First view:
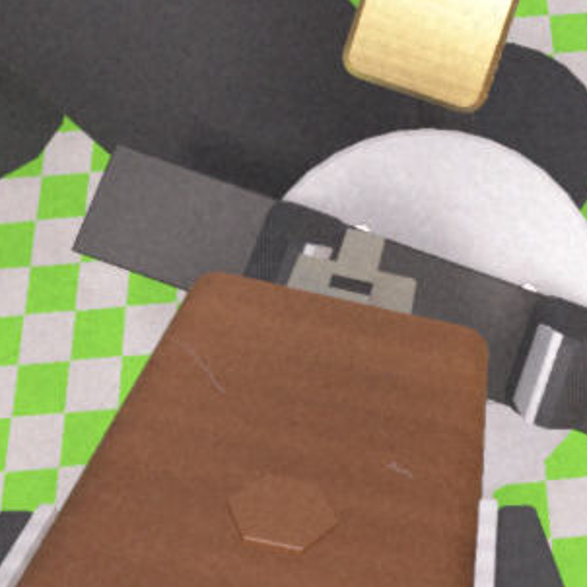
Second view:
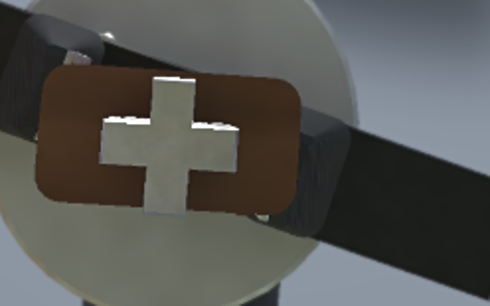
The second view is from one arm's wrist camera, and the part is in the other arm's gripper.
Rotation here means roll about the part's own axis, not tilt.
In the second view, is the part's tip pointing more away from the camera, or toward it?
Toward

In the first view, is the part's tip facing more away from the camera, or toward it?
Away

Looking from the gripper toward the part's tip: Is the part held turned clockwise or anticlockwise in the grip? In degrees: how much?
Clockwise, 15.5 deg

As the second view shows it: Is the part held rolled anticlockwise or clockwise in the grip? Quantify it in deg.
Anticlockwise, 15.5 deg

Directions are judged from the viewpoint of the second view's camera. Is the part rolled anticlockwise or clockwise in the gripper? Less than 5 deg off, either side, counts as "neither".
Anticlockwise
